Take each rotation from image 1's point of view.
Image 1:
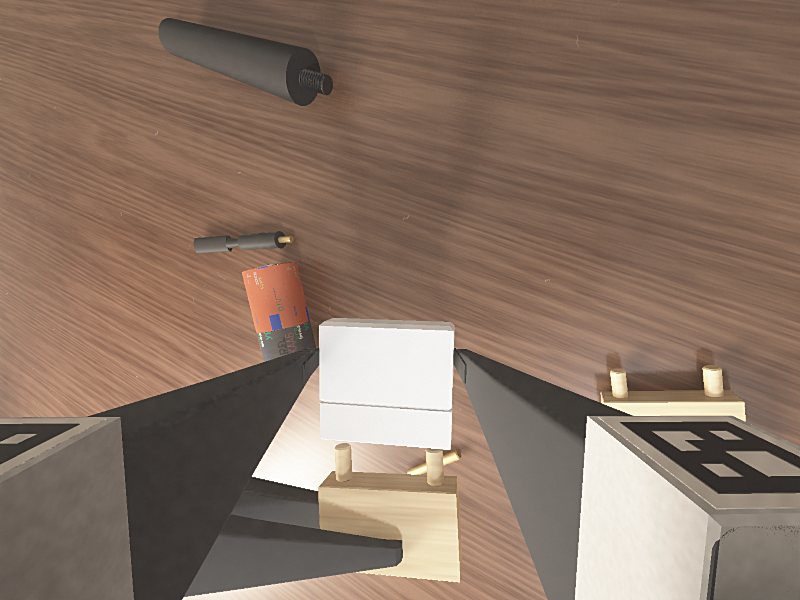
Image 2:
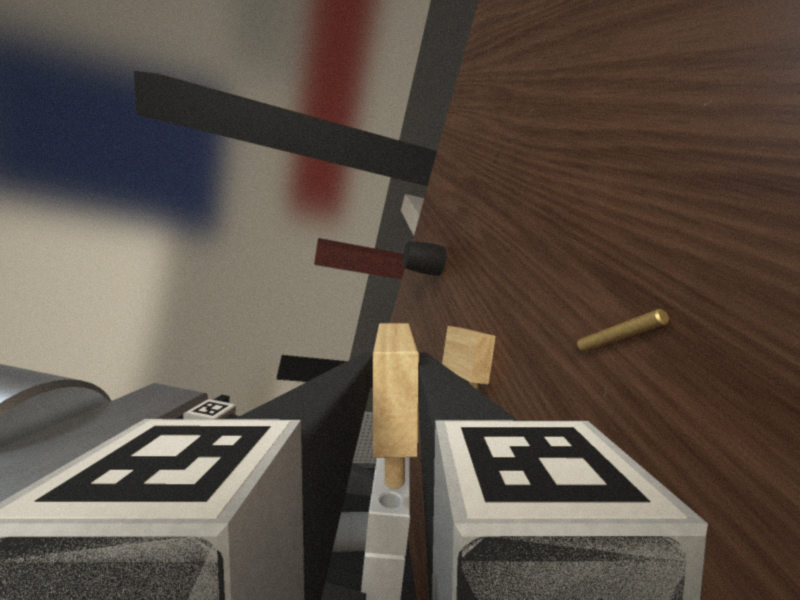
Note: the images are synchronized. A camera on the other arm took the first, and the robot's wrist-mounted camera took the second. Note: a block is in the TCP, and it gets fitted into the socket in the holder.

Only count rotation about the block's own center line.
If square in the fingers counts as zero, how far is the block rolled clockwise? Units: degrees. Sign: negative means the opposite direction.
3
